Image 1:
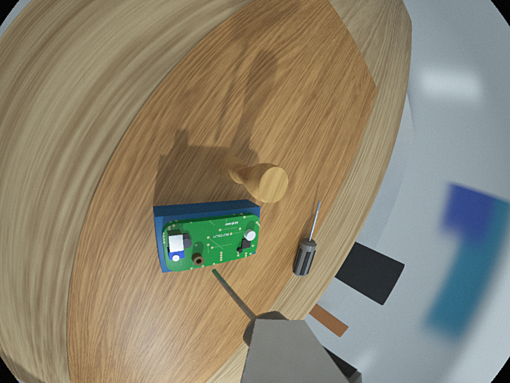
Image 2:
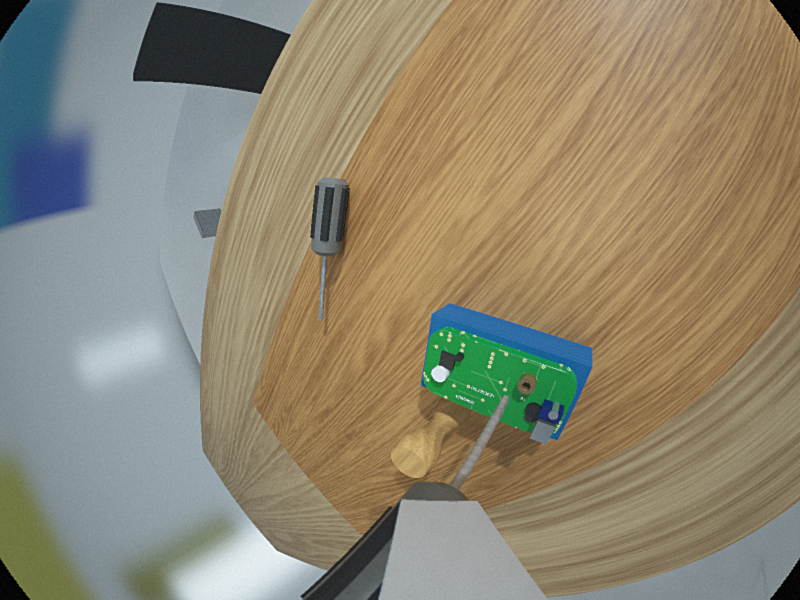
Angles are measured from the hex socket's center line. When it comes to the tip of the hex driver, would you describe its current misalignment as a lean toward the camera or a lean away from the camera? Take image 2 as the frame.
Toward
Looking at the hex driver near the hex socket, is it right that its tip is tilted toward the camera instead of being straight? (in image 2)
Yes
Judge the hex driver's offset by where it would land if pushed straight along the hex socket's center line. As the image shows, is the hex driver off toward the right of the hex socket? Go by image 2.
No
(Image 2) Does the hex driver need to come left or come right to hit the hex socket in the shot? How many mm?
Right, 5 mm
